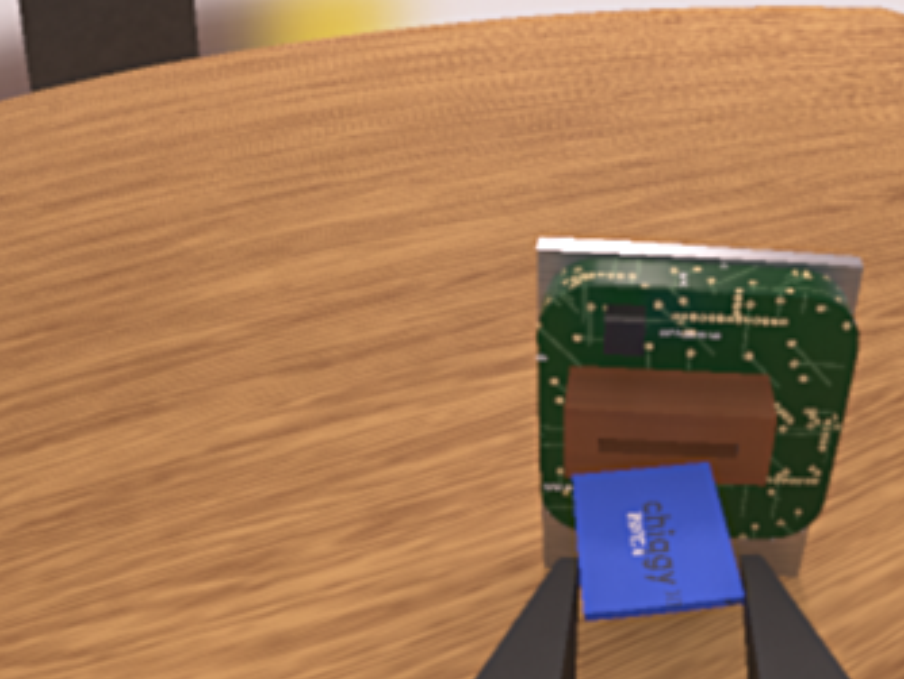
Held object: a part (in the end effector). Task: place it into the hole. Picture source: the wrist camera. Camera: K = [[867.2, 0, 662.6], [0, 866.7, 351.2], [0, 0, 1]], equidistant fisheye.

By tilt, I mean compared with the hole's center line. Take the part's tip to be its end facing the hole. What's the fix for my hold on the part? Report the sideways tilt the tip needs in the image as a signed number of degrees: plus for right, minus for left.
7°
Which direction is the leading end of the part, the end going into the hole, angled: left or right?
left
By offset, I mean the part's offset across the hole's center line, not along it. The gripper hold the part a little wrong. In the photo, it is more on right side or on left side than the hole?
Left side
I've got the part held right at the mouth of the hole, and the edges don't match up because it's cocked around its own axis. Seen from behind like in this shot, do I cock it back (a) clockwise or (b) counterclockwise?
a
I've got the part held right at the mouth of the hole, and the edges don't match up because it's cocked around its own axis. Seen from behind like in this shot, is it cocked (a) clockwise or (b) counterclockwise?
b
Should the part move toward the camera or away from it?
toward
